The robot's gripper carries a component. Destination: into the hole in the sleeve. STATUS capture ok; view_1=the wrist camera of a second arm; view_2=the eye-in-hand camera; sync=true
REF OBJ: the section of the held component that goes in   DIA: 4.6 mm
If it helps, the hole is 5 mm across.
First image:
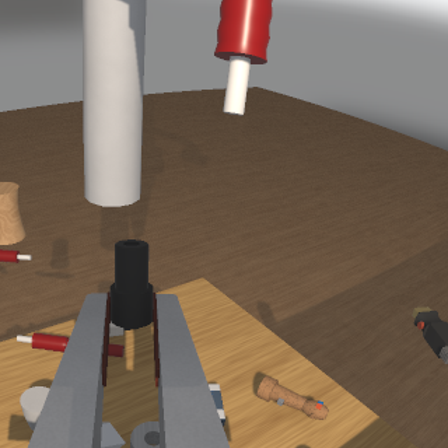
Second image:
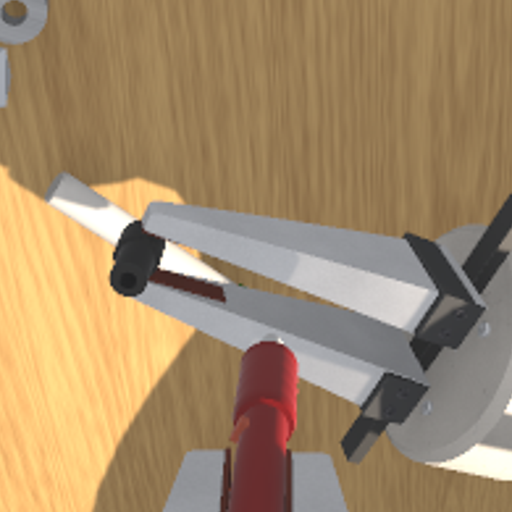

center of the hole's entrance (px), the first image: (131, 243)
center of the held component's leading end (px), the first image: (233, 113)
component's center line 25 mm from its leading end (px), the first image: (246, 7)
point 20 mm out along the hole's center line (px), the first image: (131, 176)
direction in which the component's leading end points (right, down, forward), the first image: [-0.13, 0.97, 0.22]
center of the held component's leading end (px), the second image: (271, 342)
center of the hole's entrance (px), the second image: (127, 280)
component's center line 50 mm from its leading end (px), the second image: (261, 459)
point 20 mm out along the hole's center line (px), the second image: (113, 318)
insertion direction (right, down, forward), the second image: [0.04, -0.52, 0.85]
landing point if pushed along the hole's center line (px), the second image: (277, 264)
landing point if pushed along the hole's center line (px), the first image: (226, 280)
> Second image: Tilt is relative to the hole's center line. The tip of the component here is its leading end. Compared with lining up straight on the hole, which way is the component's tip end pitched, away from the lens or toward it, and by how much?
Away from the lens, 8°
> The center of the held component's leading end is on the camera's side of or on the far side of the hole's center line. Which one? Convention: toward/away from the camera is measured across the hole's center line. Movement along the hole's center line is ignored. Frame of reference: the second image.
camera's side
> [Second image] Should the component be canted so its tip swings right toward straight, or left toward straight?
Left
